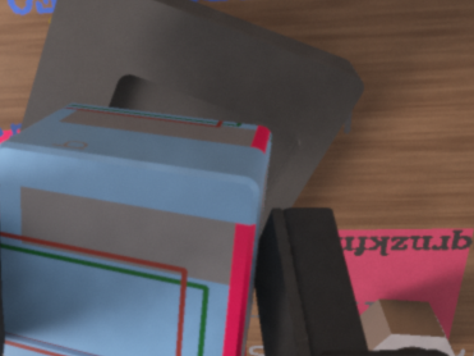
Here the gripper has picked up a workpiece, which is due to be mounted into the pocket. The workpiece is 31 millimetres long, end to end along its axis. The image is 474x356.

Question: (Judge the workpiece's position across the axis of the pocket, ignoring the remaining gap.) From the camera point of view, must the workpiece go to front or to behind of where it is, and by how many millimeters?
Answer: To behind, 4 mm
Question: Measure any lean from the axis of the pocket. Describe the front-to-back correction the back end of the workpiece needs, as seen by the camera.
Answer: Leaning away from the camera
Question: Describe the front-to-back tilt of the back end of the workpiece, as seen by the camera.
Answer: Leaning toward the camera
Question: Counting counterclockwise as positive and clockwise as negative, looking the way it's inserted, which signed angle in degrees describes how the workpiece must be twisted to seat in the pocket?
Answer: -19°
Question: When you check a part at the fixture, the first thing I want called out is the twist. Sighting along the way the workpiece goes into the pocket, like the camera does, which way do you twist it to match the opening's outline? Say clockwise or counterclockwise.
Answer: clockwise
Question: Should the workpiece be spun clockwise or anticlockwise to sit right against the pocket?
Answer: clockwise
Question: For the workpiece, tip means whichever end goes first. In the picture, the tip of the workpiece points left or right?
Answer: right
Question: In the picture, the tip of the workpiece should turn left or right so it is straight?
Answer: left
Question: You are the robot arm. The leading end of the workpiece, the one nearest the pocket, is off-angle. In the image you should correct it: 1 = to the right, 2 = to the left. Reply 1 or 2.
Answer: 2
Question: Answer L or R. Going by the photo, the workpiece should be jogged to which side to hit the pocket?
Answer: R
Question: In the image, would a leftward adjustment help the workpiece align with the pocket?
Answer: No
